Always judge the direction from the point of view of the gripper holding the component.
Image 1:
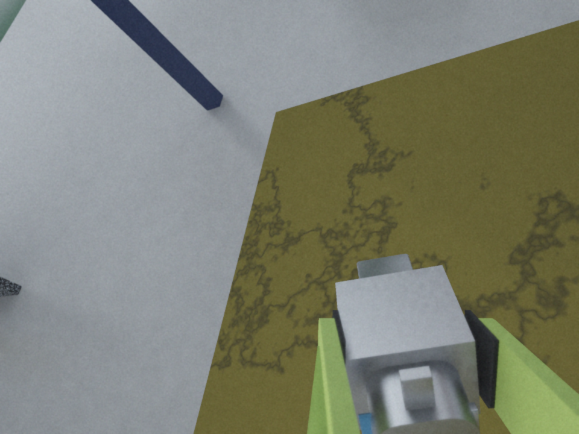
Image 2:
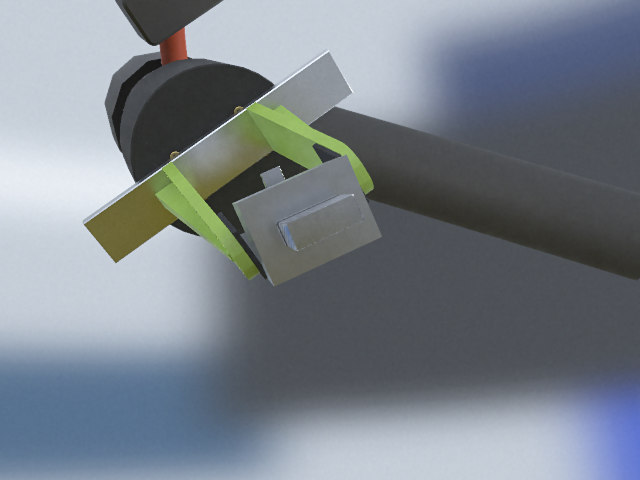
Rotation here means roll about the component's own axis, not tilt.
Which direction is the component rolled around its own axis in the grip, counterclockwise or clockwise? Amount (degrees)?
12 deg counterclockwise

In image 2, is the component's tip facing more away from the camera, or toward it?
toward
